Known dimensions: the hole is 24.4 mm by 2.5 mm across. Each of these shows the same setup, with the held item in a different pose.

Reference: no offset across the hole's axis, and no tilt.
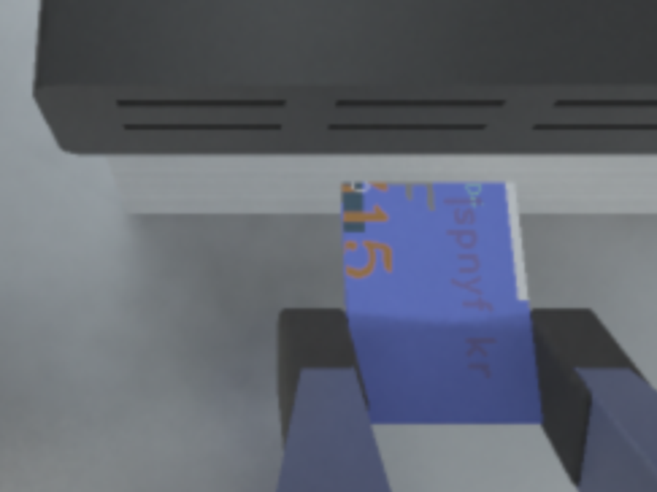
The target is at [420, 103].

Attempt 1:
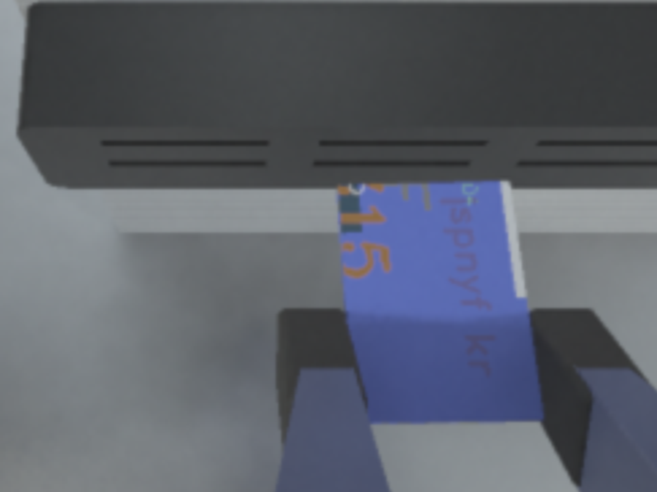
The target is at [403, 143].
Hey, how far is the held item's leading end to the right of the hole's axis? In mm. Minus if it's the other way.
2
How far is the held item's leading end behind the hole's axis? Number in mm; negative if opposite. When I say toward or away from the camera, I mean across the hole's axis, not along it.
-1
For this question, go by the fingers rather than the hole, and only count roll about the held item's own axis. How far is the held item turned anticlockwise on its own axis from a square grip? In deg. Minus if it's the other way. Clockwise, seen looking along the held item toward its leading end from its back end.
0
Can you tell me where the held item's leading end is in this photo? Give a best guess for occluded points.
[422, 184]
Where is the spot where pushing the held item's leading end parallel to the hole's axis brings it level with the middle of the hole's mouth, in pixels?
[418, 139]
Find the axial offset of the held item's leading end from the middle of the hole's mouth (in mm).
7

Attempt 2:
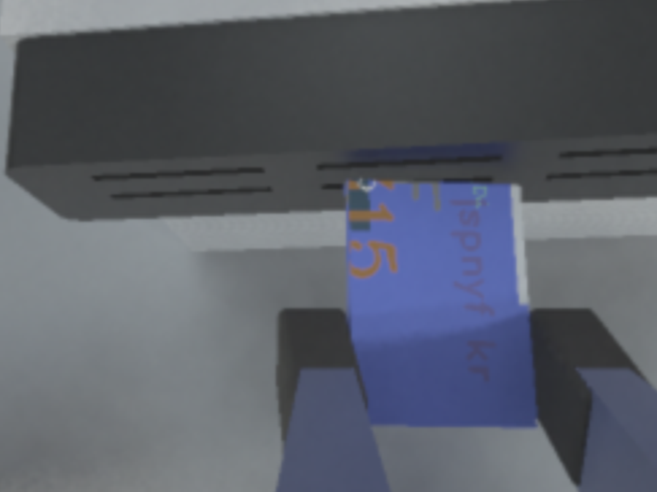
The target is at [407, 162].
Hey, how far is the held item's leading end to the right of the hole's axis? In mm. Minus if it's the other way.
3
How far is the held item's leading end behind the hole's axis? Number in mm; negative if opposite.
5
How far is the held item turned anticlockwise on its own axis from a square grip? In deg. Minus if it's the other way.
-5
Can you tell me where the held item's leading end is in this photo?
[432, 183]
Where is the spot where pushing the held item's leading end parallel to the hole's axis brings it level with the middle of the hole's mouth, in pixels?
[431, 172]
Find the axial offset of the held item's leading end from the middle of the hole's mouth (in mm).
1

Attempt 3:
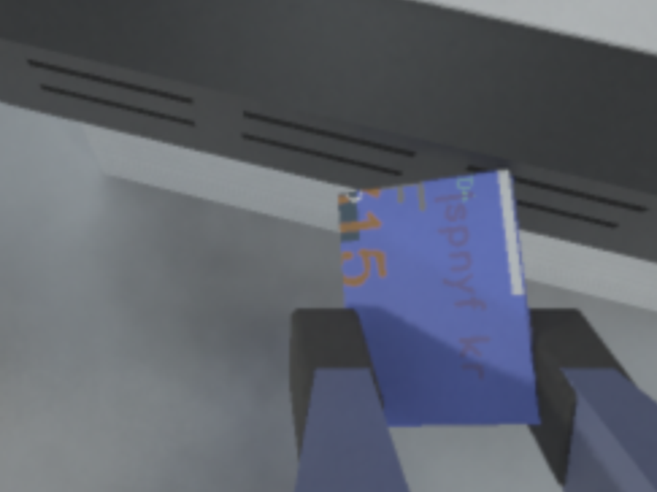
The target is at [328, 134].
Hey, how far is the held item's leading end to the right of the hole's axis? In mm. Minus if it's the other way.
14
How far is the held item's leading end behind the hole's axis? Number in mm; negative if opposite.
4
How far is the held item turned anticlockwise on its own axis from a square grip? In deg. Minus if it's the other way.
29
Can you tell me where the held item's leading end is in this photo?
[421, 183]
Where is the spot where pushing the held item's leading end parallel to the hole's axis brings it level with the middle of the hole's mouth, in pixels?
[425, 163]
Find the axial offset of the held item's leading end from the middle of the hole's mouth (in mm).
3

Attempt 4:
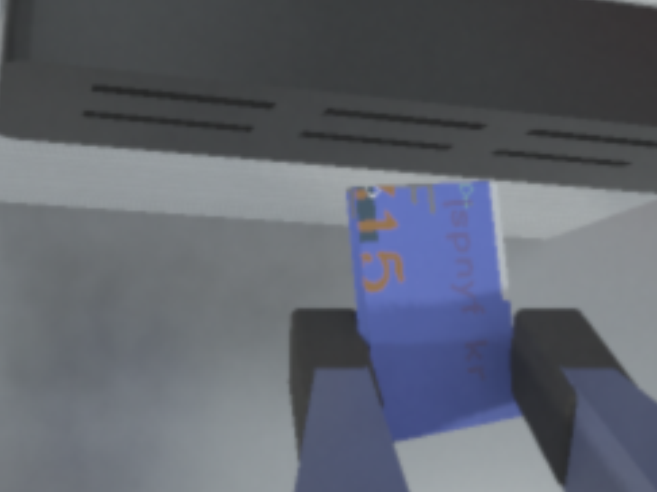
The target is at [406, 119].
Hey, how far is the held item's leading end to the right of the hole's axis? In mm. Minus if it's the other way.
2
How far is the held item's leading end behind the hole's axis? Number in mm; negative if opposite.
-1
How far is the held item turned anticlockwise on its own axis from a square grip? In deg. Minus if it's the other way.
-27
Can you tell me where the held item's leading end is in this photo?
[423, 184]
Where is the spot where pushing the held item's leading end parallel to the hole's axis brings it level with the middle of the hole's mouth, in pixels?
[418, 116]
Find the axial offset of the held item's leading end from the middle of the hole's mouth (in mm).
10

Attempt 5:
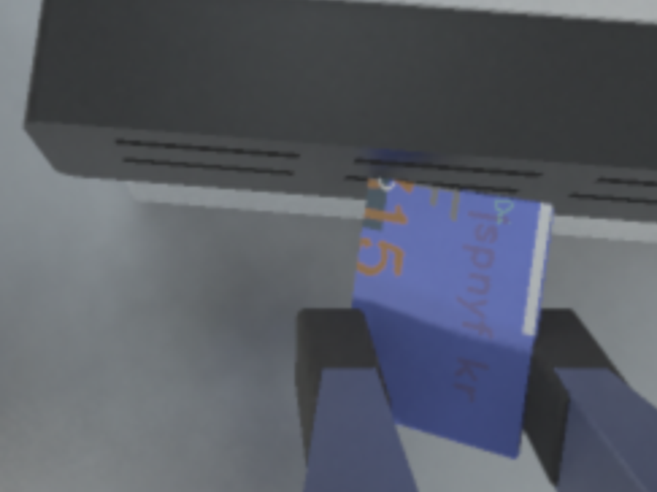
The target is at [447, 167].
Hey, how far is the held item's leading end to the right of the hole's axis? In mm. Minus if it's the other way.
1
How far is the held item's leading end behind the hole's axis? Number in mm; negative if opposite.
1
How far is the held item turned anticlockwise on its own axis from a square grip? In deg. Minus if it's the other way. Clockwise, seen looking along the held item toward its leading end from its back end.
30
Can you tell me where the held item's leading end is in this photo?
[458, 189]
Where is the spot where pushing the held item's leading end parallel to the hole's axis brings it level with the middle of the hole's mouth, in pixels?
[458, 170]
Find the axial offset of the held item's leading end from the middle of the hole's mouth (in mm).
3

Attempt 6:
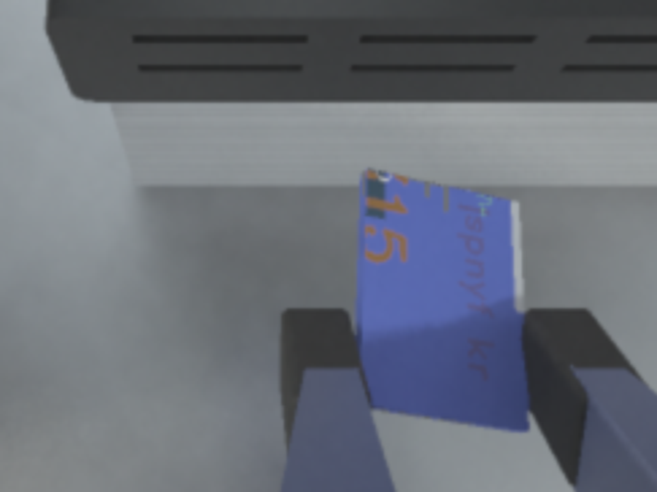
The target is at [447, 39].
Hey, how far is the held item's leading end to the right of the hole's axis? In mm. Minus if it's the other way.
-3
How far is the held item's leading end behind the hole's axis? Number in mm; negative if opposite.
10
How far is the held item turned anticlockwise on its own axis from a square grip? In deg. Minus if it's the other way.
-18
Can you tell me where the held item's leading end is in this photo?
[440, 187]
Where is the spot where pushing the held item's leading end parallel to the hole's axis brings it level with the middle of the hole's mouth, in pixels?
[430, 68]
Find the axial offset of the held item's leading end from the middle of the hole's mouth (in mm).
18

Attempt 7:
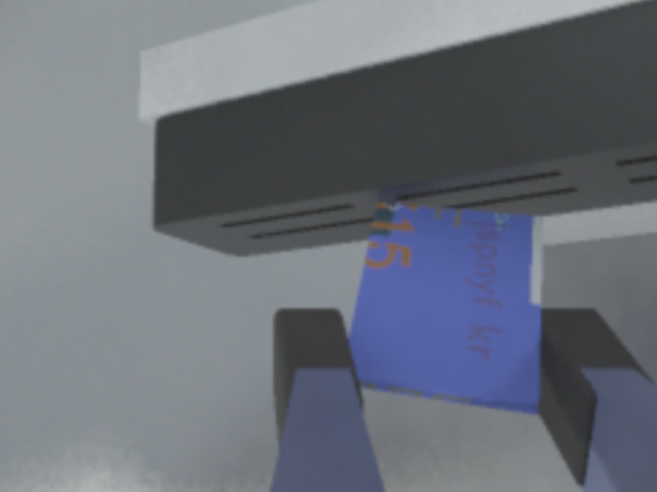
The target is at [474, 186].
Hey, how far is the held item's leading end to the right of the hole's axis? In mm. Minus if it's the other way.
-3
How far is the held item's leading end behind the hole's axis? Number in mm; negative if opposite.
5
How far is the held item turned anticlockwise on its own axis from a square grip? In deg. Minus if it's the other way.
8
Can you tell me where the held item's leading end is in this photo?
[457, 213]
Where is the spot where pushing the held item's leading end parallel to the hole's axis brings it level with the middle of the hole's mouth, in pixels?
[456, 196]
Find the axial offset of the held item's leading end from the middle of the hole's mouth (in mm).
3
